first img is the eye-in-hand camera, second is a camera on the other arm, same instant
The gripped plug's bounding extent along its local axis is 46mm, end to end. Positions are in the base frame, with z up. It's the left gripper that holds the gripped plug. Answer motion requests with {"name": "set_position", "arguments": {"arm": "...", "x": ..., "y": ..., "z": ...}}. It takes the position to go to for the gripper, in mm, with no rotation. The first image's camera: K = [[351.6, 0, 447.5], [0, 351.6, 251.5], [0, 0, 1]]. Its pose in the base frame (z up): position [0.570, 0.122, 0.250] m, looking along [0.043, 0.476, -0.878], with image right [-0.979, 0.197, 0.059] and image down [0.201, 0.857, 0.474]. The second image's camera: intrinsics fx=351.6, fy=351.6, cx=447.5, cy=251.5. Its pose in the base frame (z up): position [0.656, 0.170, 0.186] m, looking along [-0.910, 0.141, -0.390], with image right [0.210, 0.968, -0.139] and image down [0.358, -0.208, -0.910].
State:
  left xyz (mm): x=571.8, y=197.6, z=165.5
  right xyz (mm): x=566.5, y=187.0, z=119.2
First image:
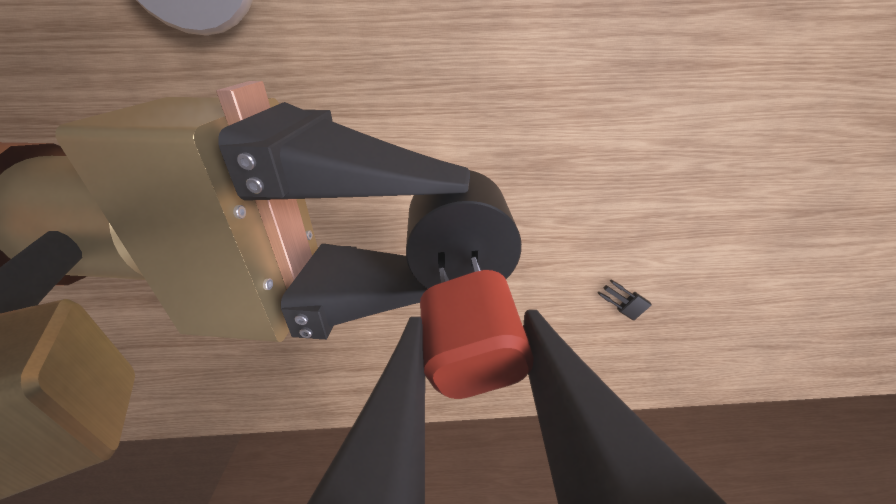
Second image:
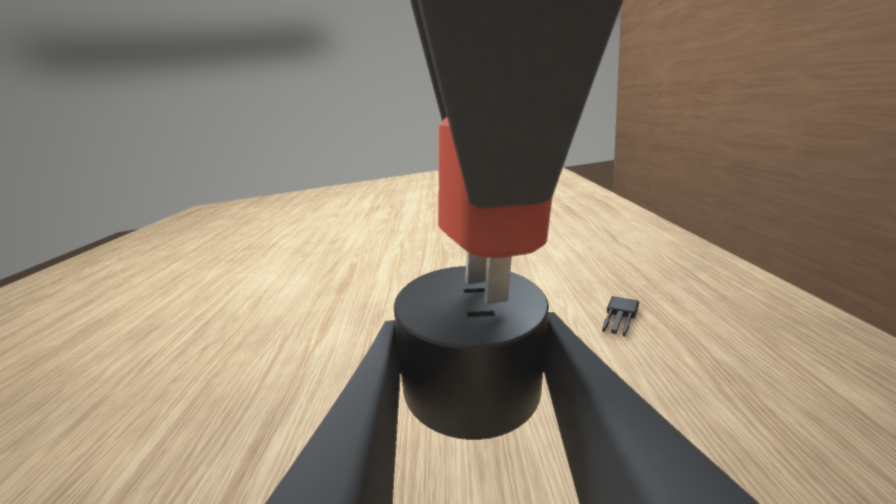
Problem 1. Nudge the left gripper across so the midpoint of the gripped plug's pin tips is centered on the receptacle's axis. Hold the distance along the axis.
{"name": "set_position", "arguments": {"arm": "left", "x": 571.8, "y": 195.5, "z": 165.7}}

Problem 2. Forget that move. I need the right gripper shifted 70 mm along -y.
{"name": "set_position", "arguments": {"arm": "right", "x": 566.5, "y": 117.0, "z": 119.2}}
